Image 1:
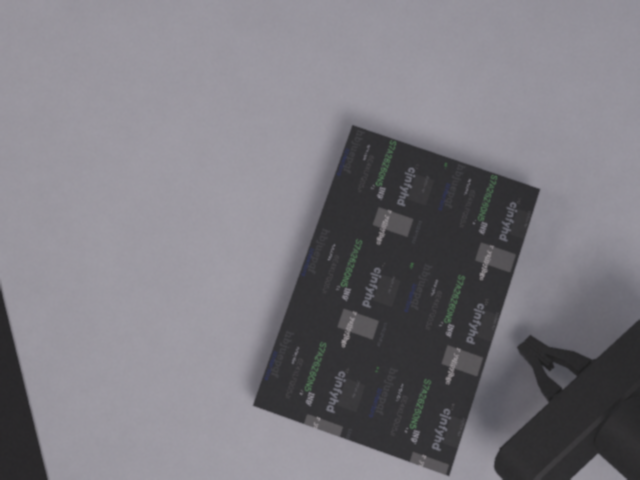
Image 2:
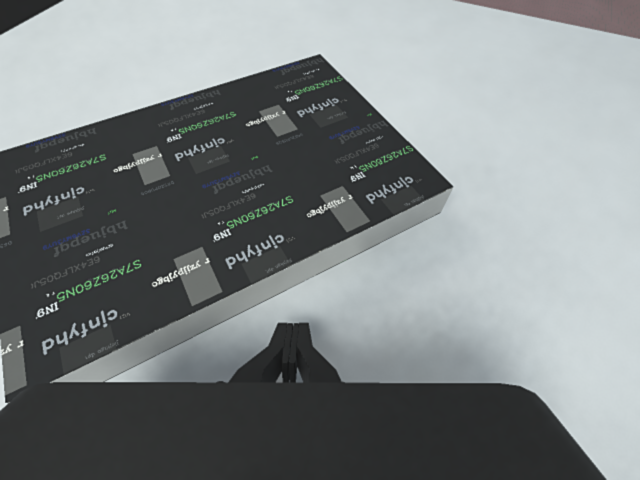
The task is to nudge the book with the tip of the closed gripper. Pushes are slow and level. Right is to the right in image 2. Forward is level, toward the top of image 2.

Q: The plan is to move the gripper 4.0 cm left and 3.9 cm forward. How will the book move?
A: It slides, and turns clockwise by about 10° (seen from above).
